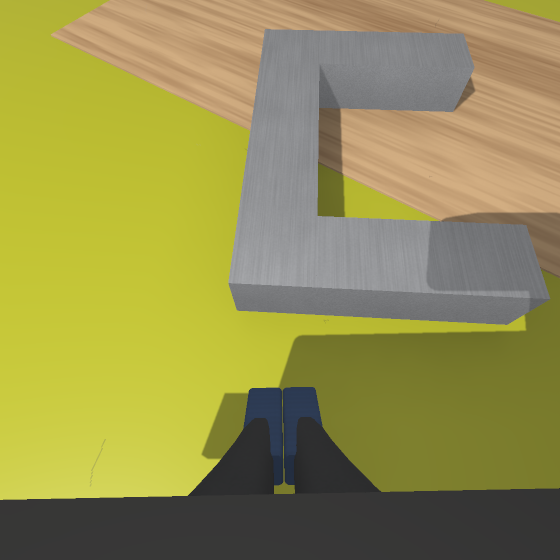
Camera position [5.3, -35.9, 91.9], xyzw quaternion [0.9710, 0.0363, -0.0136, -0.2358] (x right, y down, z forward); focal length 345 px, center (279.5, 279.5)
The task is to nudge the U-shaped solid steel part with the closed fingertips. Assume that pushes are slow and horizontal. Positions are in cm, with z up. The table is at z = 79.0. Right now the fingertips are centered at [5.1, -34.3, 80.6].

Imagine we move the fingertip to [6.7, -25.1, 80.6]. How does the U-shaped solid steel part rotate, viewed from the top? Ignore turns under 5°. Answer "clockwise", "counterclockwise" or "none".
none

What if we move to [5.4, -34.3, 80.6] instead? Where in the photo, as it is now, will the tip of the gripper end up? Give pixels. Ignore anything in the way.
[292, 400]

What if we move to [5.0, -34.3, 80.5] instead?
[277, 400]
